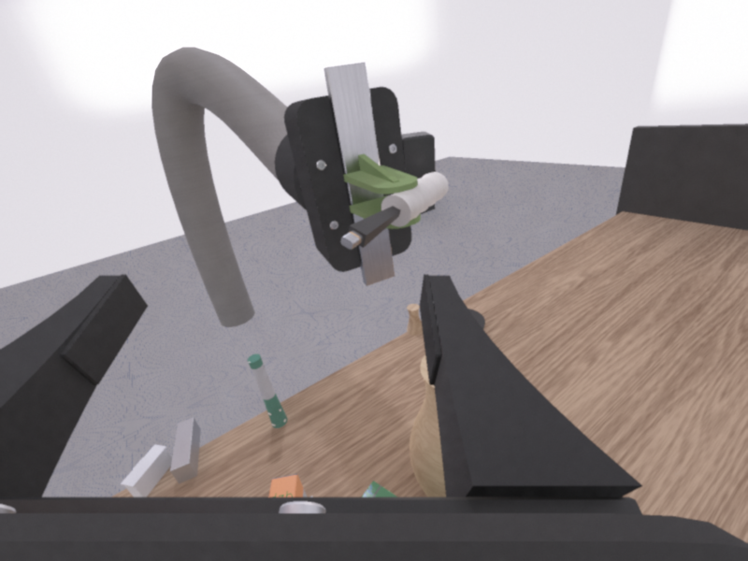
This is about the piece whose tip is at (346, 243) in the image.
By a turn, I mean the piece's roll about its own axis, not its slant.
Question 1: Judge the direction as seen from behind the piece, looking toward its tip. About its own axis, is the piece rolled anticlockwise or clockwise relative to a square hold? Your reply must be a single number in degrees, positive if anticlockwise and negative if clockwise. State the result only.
+25
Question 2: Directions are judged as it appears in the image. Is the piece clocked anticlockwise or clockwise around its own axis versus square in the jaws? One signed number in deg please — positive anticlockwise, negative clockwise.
-25
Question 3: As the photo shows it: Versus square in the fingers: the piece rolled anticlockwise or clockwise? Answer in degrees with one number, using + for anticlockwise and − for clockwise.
-25
